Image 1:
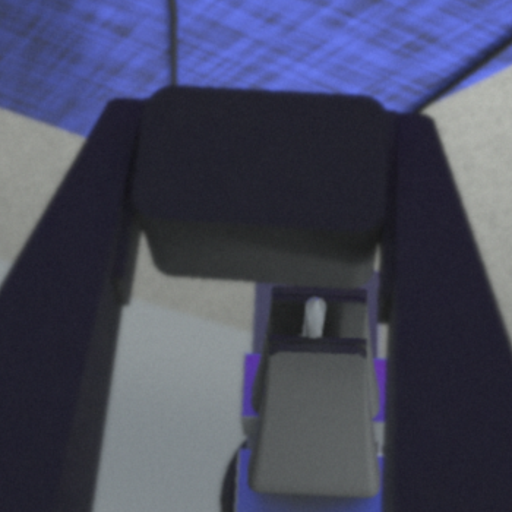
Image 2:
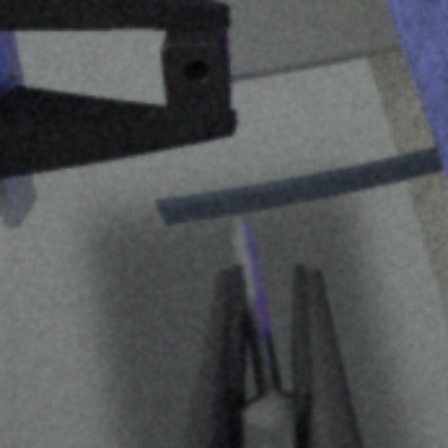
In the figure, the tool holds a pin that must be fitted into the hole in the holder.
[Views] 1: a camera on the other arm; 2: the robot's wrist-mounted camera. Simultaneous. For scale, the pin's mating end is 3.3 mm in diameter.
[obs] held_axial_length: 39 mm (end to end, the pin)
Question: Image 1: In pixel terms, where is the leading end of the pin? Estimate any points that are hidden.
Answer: [316, 299]
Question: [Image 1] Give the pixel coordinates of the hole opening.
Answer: [311, 219]
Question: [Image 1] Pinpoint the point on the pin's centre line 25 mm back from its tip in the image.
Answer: [312, 333]
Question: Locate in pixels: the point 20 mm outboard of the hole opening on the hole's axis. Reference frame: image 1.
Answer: [309, 283]
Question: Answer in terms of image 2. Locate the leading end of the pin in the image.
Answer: [239, 214]
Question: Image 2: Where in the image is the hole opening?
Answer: [196, 71]
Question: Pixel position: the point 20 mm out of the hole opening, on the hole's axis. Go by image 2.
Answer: [190, 116]
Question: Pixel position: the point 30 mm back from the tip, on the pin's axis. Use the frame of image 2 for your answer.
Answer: [263, 355]
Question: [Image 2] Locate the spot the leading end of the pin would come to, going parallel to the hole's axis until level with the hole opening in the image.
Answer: [240, 66]
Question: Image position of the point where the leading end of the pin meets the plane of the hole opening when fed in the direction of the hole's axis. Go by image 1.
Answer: [324, 140]
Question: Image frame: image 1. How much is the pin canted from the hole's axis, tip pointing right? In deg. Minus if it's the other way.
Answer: +1
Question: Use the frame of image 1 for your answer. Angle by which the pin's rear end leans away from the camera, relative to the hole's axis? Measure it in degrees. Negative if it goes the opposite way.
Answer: +6
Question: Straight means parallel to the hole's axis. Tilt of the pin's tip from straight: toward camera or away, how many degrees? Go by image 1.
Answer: Toward, 6°
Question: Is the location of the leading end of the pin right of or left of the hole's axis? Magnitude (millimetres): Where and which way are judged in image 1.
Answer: right, 1 mm
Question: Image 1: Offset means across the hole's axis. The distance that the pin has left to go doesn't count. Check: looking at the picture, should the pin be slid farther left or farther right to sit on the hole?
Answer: Farther left
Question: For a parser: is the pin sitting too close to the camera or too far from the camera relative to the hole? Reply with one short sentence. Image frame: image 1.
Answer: It is too far from the camera.
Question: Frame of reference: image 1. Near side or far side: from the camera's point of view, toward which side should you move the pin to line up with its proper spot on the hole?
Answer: Near side
